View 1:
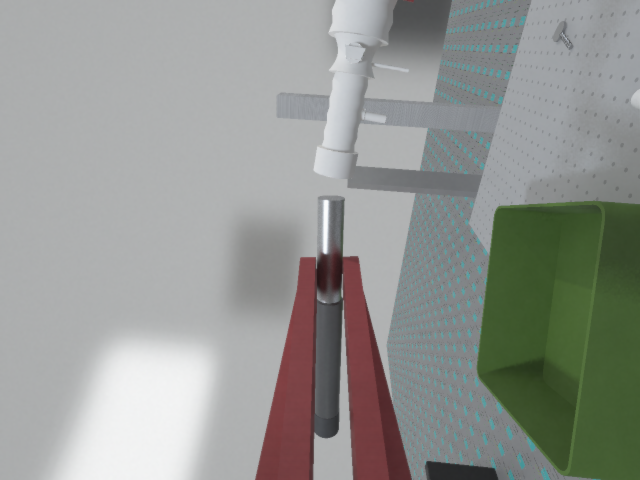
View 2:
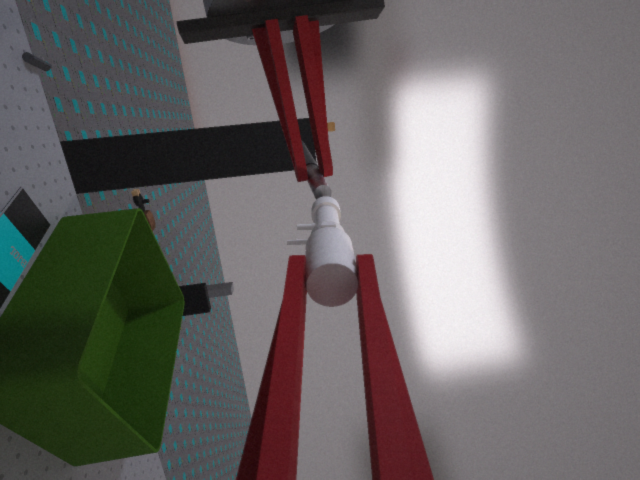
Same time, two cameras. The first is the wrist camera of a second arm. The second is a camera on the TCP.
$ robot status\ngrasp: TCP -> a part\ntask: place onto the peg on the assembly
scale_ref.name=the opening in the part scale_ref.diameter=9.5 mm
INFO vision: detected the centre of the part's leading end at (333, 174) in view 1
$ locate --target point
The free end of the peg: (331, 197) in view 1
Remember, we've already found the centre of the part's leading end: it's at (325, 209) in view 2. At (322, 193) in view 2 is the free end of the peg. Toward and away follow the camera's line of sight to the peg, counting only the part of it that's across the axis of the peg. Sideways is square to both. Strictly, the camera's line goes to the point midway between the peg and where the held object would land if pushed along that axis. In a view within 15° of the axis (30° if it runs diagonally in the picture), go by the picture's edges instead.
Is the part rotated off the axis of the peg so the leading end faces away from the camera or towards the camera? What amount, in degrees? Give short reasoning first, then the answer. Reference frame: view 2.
Leading end at (325, 209)
50 mm back along its center line: (330, 261)
If it were straight, that would be at (352, 264)
The difference has a component of 11.8 px towards the camera
At about 2.33 px/mm, that's 11.8 / 2.33 = 5.1 mm
Its tail end leans asin(5.1 / 50) = 6° that way, so its leading end points away from the camera
So: Away, 6°
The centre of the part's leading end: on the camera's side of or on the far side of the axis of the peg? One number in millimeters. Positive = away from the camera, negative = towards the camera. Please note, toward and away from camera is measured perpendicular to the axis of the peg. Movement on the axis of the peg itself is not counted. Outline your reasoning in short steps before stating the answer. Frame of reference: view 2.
View 2: leading end at (325, 209), peg at (322, 193)
View 1: leading end at (333, 174), peg at (331, 197)
Let g be the gap along the axis, d the offset away from view 2's camera, and s the offset to the right in view 2
s ≈ -2.3 mm
In view 2 it looks 7.2 mm out along the axis: 0.4 g + 0.92 d + 0.02 s = 7.2
In view 1 it looks 7.8 mm out along the axis: 0.98 g + 0.19 d - 0.07 s = 7.8
Solving: g = 6.8 mm, d = 4.9 mm
So: 4.9
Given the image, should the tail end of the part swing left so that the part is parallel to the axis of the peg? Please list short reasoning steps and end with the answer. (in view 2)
Leading end at (325, 209)
50 mm back along its center line: (330, 261)
If it were straight, that would be at (352, 264)
The difference has a component of 18.8 px left
At about 2.83 px/mm, that's 18.8 / 2.83 = 6.6 mm
Its tail end leans asin(6.6 / 50) = 8° that way, so its leading end points right
So: No
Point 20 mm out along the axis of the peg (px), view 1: (332, 133)
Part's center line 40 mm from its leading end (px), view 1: (358, 38)
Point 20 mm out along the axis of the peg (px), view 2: (331, 209)
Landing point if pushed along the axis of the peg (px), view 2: (322, 203)
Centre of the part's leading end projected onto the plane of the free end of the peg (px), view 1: (332, 194)
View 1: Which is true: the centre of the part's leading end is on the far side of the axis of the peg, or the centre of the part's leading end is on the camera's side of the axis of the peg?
Far side
